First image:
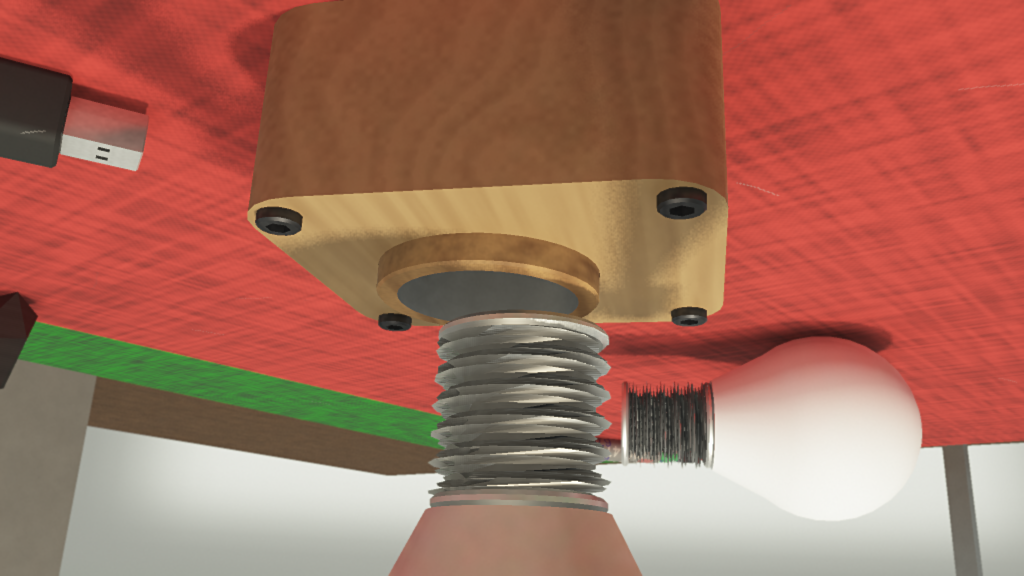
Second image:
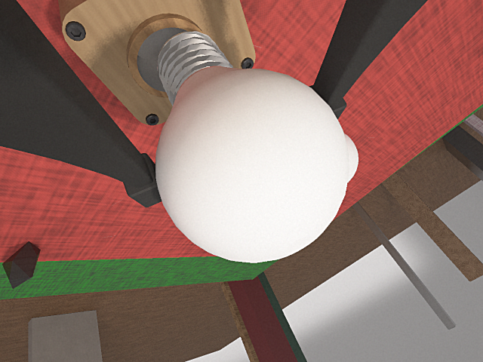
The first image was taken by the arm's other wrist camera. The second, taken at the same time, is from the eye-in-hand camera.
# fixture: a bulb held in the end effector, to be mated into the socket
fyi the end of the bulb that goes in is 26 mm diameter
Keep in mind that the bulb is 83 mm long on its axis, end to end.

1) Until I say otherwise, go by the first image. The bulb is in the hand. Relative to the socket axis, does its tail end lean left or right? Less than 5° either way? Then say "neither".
neither

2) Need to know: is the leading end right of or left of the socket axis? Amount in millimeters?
Right, 5.5 mm

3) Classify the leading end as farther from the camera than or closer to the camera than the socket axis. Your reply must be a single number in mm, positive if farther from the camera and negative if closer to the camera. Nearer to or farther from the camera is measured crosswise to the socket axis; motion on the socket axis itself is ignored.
-0.7
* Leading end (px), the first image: x=523, y=332
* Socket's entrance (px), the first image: x=488, y=300
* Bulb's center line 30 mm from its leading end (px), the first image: x=517, y=542
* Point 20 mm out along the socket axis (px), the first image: x=481, y=433
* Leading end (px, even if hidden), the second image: x=188, y=63
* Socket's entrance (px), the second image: x=172, y=62
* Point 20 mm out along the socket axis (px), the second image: x=187, y=91
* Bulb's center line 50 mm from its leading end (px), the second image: x=240, y=149
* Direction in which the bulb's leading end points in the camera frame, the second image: [-0.41, -0.74, 0.54]
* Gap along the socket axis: 4.9 mm
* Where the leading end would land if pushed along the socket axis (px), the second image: x=184, y=56
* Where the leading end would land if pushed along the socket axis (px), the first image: x=524, y=300
